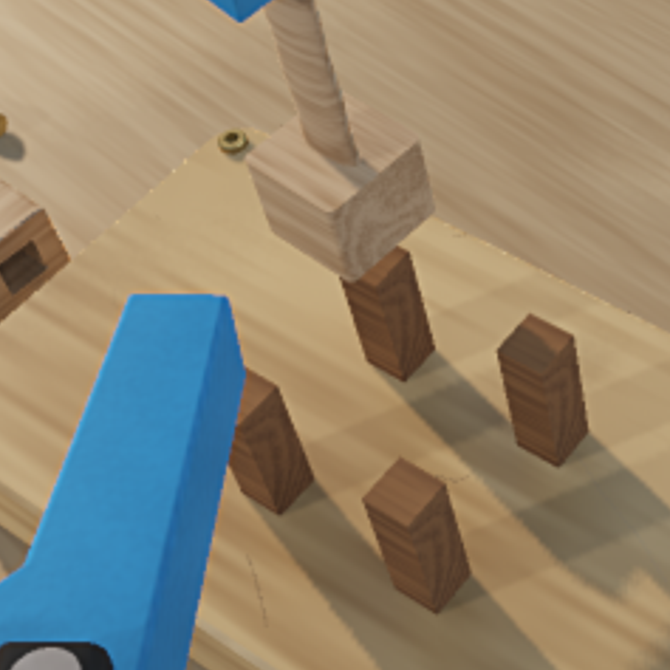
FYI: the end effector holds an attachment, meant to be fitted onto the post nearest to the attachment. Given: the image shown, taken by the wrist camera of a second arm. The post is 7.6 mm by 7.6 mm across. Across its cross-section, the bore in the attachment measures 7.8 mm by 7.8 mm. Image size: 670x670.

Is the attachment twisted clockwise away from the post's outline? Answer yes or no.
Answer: Yes
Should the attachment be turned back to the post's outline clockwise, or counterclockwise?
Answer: counterclockwise
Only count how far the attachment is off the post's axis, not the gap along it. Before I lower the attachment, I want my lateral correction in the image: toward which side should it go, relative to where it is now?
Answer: The right.
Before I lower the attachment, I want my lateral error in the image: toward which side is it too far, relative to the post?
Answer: The left.
